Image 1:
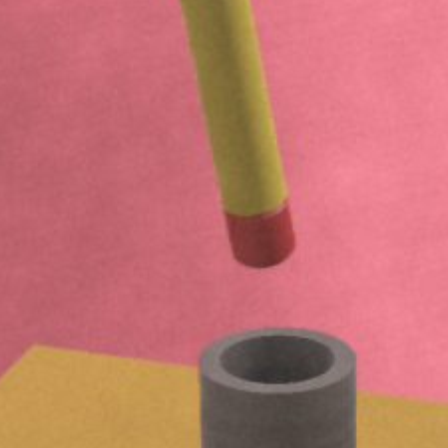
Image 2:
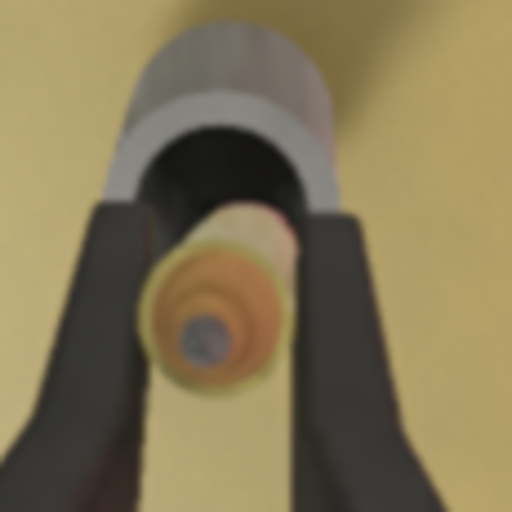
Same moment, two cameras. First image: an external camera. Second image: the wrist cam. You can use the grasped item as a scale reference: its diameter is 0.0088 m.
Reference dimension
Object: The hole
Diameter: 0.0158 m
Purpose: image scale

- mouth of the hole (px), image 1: (277, 359)
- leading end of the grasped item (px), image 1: (265, 254)
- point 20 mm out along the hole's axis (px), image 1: (275, 221)
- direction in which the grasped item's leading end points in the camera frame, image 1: [0.16, 0.79, 0.60]
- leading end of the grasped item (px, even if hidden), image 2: (245, 257)
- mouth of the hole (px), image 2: (221, 211)
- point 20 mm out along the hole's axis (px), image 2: (214, 273)
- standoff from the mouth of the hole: 14.4 mm
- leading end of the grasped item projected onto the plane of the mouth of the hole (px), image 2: (248, 214)
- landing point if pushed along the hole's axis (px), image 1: (266, 353)
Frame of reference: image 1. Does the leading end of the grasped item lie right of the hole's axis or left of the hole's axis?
left
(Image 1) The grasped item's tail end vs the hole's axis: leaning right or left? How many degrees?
9 degrees left
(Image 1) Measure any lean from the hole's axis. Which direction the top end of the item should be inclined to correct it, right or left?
It should be inclined to the right.
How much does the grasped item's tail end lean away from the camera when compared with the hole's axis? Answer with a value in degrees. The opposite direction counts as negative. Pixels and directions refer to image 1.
-8
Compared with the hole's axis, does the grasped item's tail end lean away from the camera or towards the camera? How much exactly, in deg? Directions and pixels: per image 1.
8 degrees towards
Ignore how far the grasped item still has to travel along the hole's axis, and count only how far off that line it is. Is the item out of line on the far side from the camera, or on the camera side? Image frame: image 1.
On the far side from the camera, 2.0 mm.
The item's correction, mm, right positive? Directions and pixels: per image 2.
-2.5 mm
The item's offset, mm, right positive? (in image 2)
2.5 mm
